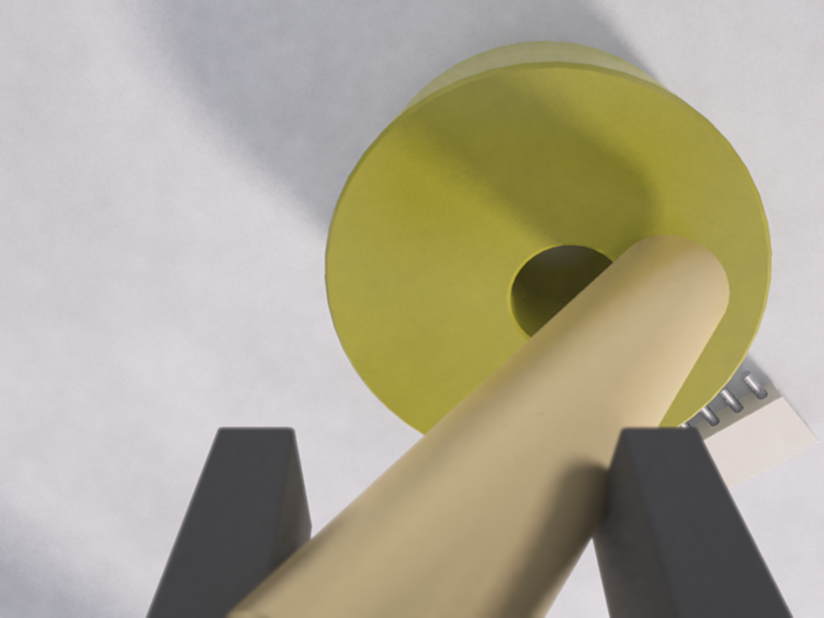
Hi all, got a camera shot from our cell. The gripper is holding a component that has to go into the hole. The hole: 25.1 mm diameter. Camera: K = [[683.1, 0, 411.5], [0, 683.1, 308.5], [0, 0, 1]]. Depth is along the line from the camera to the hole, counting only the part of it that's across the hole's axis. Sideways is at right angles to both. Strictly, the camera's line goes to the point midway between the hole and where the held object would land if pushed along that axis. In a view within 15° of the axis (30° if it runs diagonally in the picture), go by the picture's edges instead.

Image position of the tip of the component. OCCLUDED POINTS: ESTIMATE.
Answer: (671, 286)

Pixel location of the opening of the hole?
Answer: (567, 300)

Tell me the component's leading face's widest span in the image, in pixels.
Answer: 96 px

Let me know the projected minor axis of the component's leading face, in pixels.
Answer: 85 px

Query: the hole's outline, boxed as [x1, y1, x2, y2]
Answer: [510, 246, 627, 350]

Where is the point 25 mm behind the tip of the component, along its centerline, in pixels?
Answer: (632, 333)

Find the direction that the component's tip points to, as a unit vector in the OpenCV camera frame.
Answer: [0.56, -0.36, 0.75]

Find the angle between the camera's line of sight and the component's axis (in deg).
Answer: 25 degrees

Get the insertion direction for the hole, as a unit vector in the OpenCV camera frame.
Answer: [0.14, -0.43, 0.89]

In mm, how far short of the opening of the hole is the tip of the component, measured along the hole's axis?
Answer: 6.4 mm

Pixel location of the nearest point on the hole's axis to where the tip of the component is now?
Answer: (569, 312)

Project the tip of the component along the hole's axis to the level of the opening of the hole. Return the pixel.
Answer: (665, 274)

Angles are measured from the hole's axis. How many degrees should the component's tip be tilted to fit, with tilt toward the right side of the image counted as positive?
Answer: -24°

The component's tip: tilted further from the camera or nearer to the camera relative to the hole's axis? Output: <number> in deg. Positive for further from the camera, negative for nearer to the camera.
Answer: 10

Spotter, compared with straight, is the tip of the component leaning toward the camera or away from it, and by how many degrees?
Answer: Away from the camera, 10°

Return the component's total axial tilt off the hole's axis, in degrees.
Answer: 26 degrees
